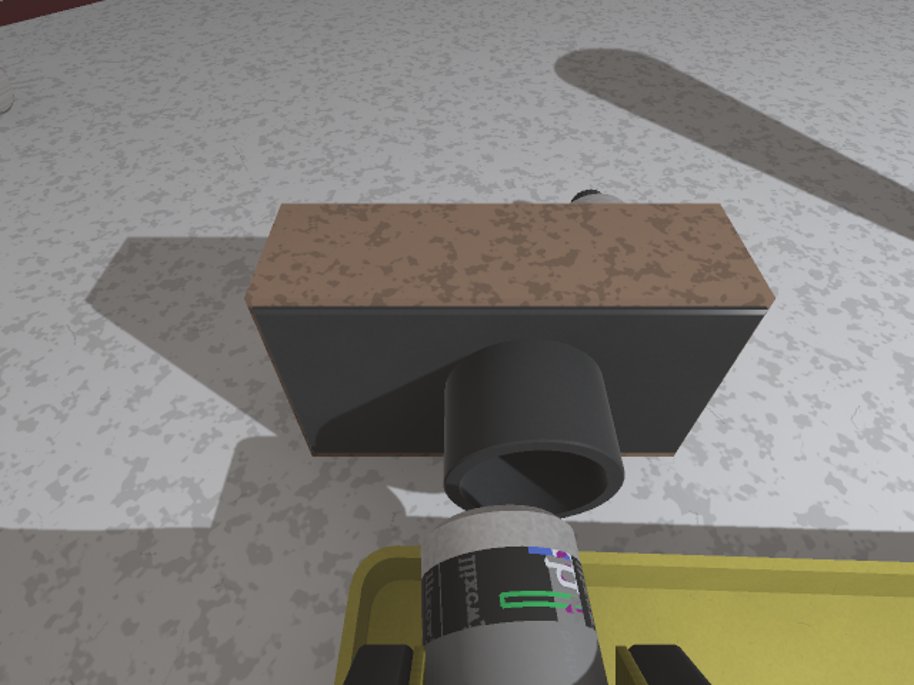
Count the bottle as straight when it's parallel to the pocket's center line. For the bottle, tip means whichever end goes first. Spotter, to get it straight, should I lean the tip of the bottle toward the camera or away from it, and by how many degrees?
Toward the camera, 2°
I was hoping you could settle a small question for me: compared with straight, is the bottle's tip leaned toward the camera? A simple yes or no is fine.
No
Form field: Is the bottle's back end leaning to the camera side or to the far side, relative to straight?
The back end leans 2° to the camera side.
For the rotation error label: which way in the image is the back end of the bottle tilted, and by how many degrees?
Right, 4°
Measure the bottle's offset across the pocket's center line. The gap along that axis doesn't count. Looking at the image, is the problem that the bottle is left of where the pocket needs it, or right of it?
It's left of it.
